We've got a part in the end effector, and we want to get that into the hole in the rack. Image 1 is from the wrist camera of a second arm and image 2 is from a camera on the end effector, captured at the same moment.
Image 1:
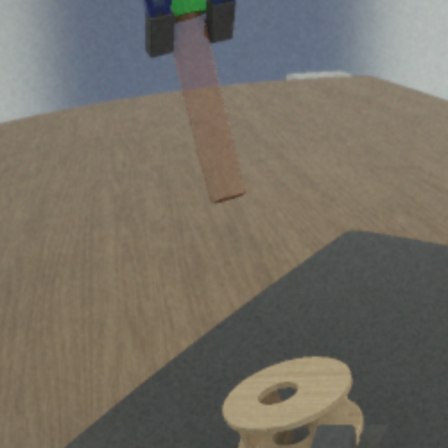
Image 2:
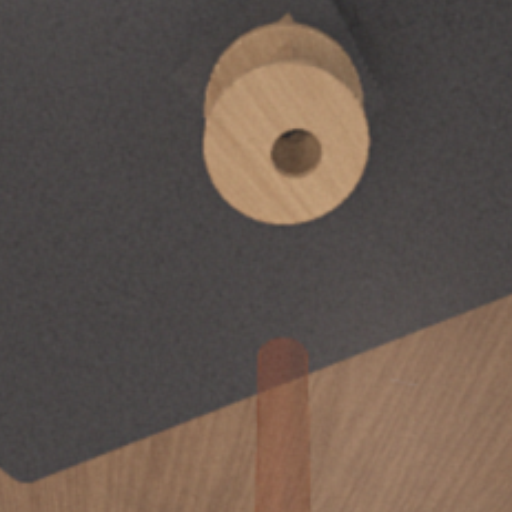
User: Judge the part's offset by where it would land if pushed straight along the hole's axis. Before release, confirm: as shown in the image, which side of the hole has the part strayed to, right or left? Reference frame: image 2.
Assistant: Left
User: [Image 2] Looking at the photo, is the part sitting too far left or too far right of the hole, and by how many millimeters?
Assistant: Too far left, 9 mm
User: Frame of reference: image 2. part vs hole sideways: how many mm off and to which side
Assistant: 9 mm, left
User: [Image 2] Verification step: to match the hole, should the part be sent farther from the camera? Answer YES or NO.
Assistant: NO
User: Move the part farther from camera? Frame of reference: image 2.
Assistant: No
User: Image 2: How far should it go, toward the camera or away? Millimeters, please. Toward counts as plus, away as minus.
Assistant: +8 mm
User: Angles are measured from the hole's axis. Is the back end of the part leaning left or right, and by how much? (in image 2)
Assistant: Left, 2°
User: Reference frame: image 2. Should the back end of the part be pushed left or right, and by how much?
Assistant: Right, 2°
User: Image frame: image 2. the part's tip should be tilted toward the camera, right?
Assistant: no
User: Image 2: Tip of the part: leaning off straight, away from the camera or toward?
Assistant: Toward
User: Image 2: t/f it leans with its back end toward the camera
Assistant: false
